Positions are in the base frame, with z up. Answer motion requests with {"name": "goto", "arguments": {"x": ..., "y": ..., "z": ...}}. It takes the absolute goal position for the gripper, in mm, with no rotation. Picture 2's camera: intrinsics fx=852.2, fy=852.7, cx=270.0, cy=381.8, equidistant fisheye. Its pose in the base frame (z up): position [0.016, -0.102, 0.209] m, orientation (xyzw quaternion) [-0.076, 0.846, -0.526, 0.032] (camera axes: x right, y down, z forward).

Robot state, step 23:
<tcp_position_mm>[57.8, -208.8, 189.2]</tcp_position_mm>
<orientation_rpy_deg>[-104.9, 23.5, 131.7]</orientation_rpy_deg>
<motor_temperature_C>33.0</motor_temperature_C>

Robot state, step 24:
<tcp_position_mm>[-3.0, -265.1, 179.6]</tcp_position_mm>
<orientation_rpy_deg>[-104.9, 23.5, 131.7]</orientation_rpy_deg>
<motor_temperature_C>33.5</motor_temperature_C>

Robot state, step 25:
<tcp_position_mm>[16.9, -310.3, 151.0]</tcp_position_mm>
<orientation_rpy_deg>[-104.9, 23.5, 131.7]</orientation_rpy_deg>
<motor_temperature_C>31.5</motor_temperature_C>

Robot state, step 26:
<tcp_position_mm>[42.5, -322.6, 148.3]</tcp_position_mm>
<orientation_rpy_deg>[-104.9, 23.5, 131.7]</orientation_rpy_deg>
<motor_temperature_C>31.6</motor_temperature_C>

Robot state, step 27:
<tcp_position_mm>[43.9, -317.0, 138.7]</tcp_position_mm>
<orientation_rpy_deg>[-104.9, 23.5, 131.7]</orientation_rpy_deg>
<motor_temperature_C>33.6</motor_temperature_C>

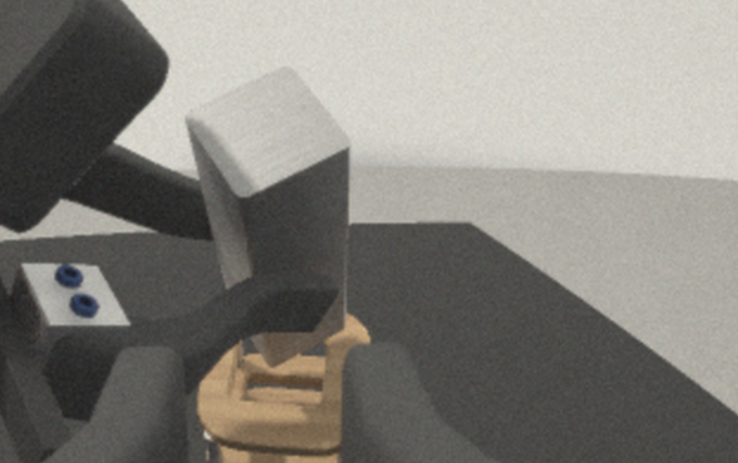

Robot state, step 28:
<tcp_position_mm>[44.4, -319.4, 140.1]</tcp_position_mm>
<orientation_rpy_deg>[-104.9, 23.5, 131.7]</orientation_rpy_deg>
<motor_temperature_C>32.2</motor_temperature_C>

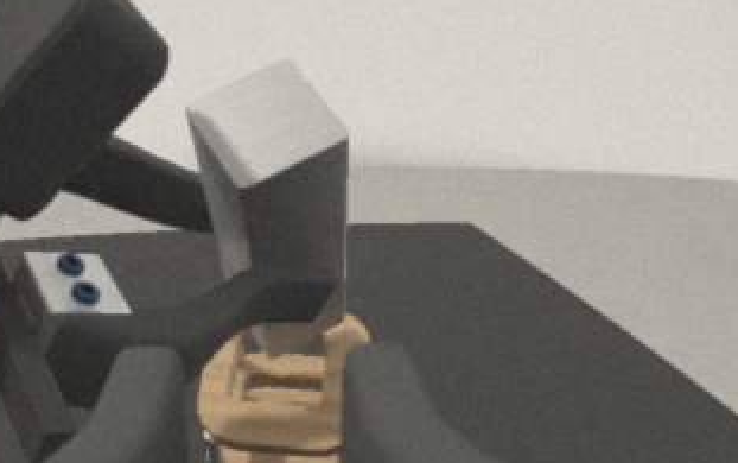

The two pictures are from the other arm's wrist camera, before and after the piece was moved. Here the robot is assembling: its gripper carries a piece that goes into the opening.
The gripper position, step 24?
[-3.0, -265.1, 179.6]

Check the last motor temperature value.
32.2 C

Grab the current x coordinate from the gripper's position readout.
44.4
